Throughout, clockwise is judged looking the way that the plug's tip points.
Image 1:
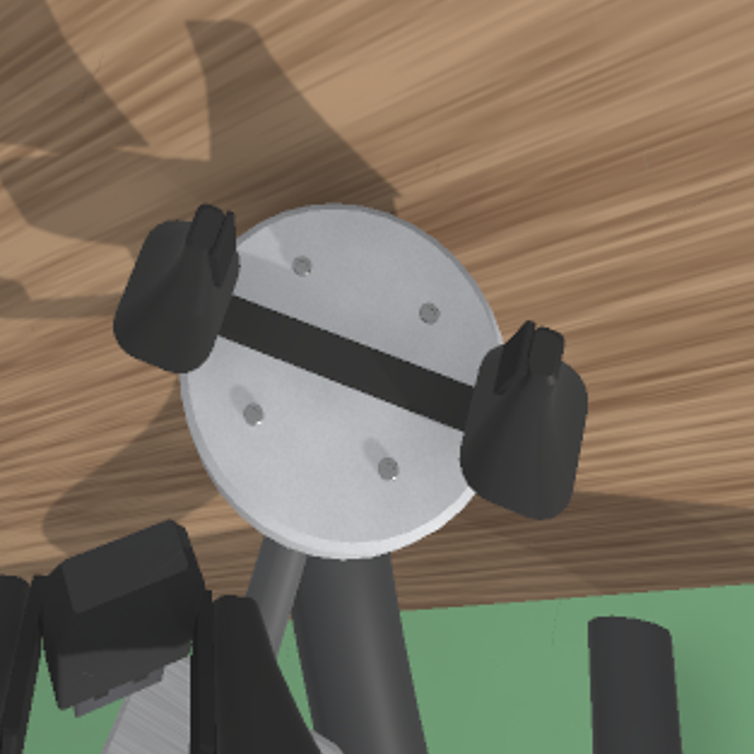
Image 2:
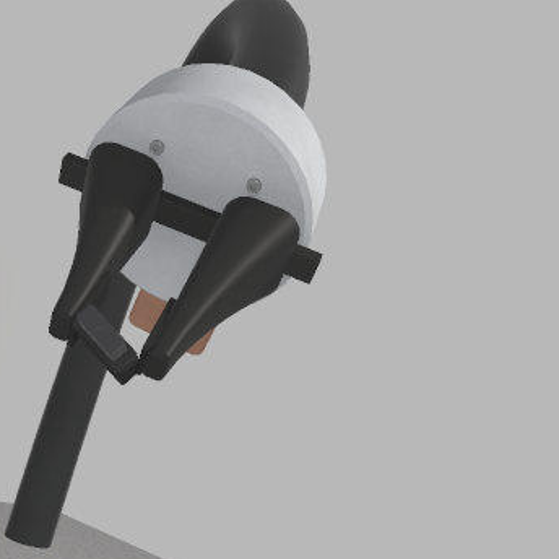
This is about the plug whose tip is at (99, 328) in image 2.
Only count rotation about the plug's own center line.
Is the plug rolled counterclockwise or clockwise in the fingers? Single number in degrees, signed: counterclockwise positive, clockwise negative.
+24
